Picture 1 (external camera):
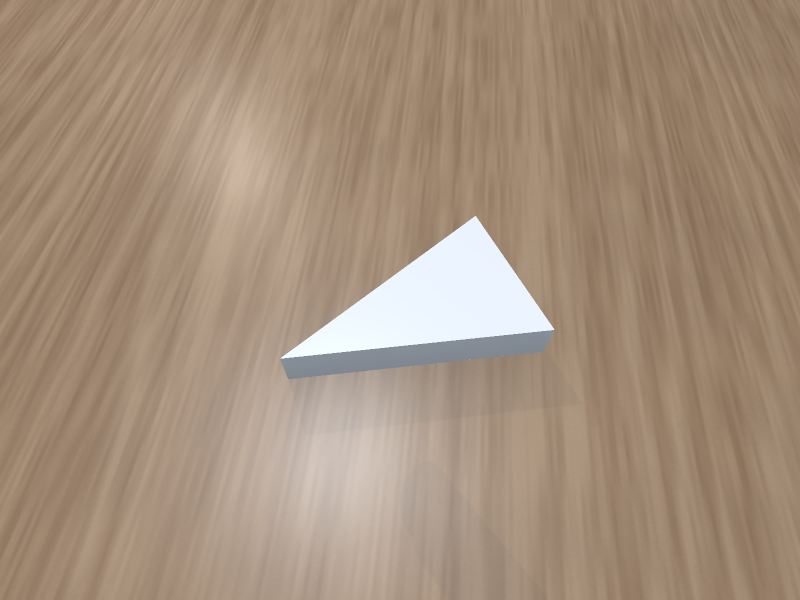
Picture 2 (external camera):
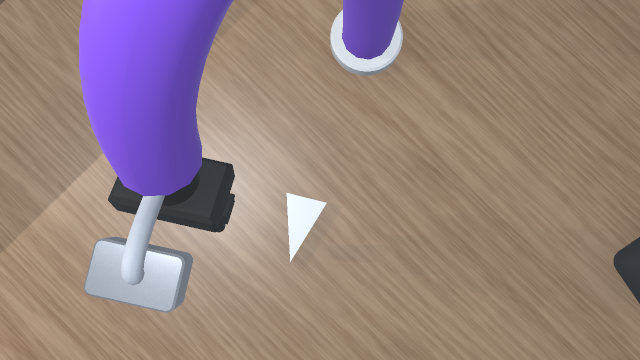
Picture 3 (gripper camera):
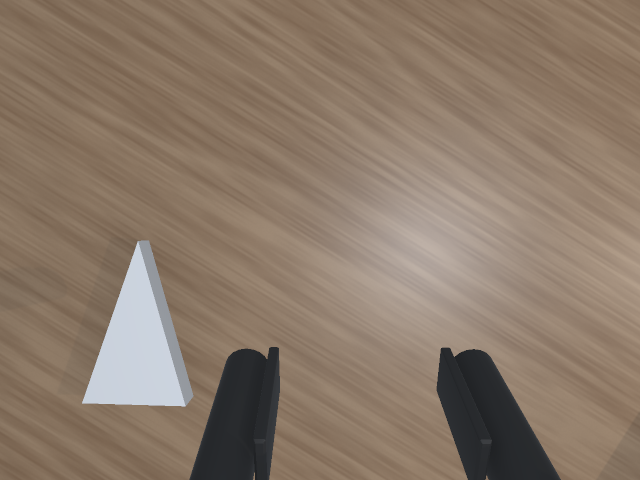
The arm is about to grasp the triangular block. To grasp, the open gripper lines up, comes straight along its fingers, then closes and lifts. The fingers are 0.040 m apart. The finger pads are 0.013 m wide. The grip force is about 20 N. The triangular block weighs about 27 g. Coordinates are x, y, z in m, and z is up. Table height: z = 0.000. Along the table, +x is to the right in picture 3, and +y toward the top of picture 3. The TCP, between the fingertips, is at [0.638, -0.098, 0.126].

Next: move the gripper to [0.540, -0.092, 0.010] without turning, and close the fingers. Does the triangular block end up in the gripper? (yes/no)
yes
